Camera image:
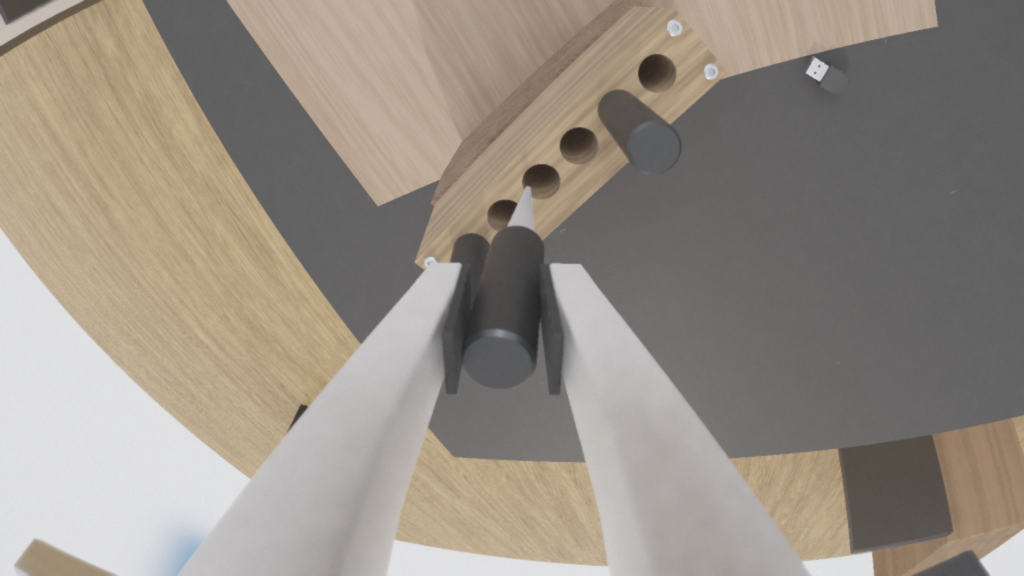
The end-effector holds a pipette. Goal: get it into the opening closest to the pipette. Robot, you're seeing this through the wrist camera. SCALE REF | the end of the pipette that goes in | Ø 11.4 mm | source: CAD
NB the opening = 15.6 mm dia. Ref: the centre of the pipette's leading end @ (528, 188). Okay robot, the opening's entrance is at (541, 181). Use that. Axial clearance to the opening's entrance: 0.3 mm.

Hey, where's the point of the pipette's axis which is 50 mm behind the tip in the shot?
(518, 242)
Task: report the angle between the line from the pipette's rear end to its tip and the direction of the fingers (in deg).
10°
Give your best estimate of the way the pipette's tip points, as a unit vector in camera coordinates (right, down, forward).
[0.09, -0.52, 0.85]
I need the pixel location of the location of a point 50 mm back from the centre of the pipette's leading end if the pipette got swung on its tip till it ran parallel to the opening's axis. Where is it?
(532, 246)
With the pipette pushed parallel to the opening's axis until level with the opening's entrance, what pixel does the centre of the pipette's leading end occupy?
(528, 188)
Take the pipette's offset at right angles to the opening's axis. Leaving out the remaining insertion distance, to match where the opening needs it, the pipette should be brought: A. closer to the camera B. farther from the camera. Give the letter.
A
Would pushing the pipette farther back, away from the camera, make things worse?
Yes
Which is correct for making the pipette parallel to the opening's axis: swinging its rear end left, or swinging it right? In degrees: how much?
right, 5°
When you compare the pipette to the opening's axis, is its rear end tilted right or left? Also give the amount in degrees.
left, 5°
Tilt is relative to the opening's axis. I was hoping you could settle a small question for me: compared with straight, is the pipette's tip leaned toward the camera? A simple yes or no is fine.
No
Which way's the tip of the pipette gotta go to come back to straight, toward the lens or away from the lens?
Toward
